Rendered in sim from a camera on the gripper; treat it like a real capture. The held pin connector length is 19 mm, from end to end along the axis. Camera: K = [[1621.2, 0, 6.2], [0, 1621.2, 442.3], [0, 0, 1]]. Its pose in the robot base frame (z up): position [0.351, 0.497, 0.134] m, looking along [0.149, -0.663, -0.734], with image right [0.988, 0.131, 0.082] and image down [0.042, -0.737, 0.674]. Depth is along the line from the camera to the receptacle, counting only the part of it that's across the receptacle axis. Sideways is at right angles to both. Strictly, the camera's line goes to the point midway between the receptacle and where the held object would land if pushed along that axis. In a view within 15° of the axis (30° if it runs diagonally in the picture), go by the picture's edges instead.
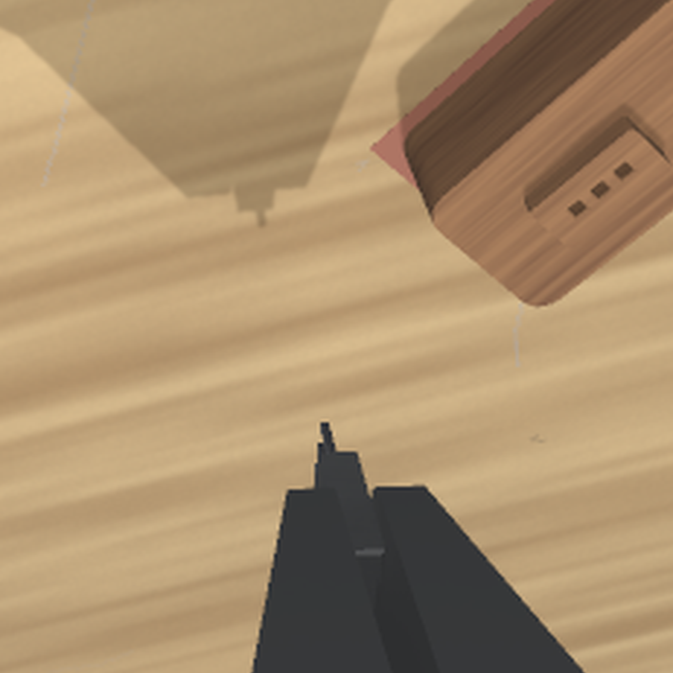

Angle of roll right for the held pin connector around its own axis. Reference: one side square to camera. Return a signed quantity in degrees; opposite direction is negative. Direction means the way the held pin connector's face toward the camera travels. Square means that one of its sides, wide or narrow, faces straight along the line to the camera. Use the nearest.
16.9
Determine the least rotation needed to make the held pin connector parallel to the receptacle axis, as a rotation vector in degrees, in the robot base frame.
[0, 0, 0]
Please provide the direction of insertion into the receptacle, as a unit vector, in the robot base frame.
[0.07, -0.05, -1.00]
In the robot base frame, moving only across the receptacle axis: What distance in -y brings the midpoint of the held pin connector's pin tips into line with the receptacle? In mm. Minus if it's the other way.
-26
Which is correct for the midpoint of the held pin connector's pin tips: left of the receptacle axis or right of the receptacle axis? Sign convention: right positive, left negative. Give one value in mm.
-32
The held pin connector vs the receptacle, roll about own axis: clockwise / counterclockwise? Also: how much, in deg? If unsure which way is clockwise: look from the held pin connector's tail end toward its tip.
counterclockwise, 41.5°
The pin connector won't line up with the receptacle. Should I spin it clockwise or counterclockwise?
Spin it 41.5° clockwise.
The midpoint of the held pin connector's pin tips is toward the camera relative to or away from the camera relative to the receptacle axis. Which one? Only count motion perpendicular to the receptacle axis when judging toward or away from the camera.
away
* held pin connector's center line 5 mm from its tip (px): (330,480)
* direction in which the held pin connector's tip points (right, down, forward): [-0.02, -0.64, 0.77]
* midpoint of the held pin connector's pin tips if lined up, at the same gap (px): (628,237)
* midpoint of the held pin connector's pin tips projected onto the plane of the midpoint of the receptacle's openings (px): (308,395)
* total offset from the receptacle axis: 33 mm
